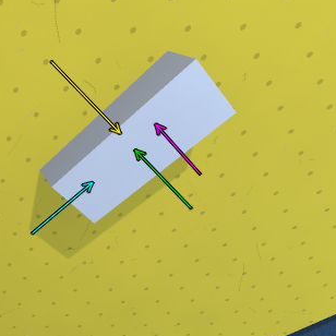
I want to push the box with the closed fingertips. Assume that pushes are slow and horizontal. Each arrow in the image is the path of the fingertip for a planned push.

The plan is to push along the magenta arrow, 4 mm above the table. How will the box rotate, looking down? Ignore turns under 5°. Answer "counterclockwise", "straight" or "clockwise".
counterclockwise
